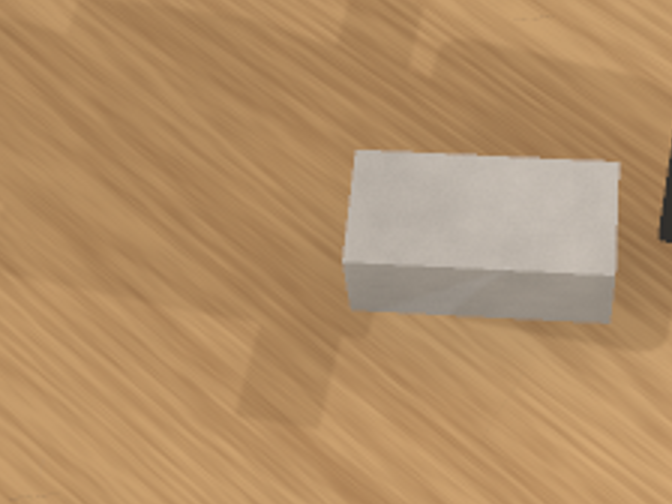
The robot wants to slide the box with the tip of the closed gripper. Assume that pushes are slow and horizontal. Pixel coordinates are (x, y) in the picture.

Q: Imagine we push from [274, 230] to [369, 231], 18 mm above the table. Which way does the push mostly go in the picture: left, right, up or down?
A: right

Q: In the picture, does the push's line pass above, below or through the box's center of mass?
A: Through it

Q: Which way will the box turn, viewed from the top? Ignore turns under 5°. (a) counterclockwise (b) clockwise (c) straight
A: c
